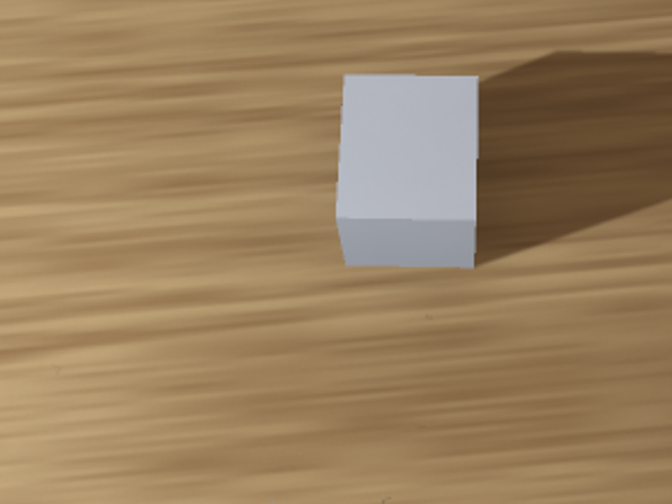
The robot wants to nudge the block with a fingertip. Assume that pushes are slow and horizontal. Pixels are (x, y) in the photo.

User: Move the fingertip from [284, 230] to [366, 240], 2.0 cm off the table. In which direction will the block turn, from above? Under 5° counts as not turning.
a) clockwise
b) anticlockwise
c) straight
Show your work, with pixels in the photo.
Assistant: In the photo, it goes mostly right.
The center of mass is at [410, 173].
The push's line passes below the center of mass.
Pushing right, below the center of mass, turns it counterclockwise.
Answer: b
